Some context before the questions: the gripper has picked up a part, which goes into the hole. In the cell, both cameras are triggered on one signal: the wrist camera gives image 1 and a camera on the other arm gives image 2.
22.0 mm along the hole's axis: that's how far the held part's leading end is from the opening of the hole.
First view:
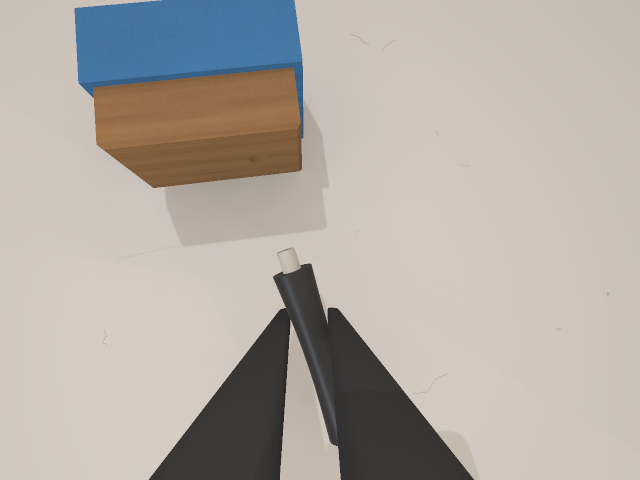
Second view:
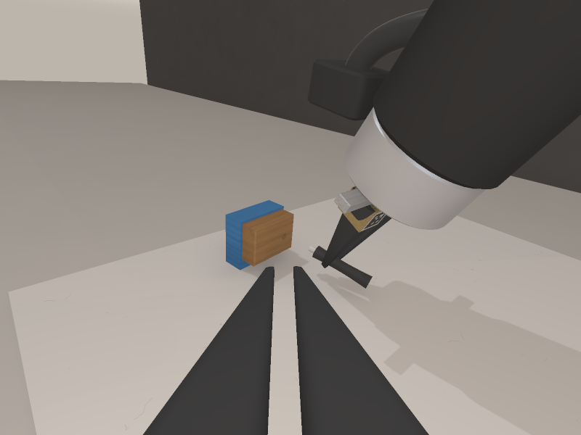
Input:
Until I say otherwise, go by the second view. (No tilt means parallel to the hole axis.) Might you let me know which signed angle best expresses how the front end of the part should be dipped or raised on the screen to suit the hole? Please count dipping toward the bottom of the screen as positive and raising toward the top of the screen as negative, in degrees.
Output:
+4°

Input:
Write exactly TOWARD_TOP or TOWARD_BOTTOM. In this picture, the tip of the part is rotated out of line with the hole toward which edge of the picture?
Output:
TOWARD_TOP

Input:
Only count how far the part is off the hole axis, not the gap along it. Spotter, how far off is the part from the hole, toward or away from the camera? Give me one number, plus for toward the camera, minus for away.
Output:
-4 mm

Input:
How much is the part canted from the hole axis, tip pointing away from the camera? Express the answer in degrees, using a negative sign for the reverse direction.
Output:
-17

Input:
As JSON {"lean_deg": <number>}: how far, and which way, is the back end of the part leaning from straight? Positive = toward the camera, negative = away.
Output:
{"lean_deg": -17}
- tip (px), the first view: (285, 250)
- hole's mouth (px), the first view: (259, 158)
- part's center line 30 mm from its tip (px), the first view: (325, 368)
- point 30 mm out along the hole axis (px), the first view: (273, 286)
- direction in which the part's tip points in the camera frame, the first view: [-0.31, -0.94, -0.11]
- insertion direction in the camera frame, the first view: [-0.13, -0.98, 0.14]
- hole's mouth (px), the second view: (284, 236)
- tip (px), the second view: (309, 247)
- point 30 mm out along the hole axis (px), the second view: (316, 252)
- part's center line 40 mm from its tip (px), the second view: (359, 276)
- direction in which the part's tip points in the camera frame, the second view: [-0.83, -0.46, 0.31]
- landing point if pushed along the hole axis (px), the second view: (287, 236)
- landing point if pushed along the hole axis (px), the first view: (274, 159)

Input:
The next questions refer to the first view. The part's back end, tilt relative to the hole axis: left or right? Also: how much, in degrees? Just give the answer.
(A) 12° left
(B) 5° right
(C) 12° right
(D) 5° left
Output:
C
